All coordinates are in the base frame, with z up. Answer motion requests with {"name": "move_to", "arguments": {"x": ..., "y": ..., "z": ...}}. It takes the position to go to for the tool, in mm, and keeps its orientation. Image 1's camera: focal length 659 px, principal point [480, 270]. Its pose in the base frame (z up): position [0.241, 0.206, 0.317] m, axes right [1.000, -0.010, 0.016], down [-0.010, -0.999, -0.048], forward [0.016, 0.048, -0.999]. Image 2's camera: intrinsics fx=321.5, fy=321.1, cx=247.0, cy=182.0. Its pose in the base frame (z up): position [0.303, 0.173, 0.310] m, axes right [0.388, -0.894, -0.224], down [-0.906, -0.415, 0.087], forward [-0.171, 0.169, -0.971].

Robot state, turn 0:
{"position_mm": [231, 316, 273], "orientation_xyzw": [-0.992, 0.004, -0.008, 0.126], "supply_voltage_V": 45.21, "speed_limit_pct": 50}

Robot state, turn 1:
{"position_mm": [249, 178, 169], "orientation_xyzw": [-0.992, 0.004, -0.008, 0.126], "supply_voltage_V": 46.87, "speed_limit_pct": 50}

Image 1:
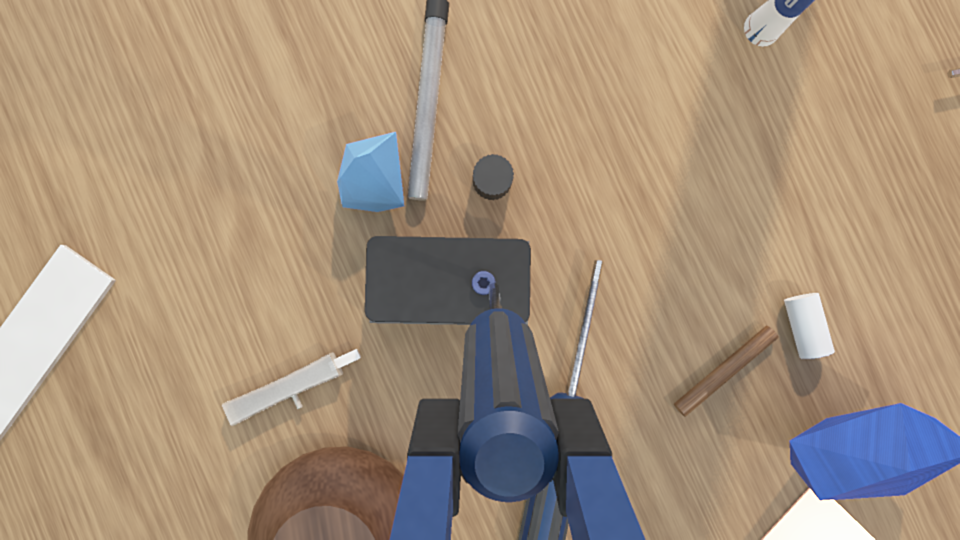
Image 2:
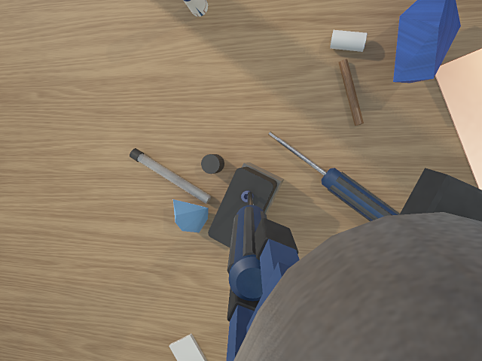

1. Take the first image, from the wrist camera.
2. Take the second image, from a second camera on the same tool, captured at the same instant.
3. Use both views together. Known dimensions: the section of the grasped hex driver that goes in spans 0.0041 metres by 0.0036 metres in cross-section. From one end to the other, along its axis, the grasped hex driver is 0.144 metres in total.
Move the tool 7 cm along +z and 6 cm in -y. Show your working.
Now at [249, 178, 169]
Move by [0, -60, 70]
x: 249 + 0 = 249
y: 178 - 60 = 118
z: 169 + 70 = 239
Answer: {"name": "move_to", "arguments": {"x": 249, "y": 118, "z": 239}}
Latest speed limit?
50%
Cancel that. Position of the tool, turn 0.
[231, 316, 273]
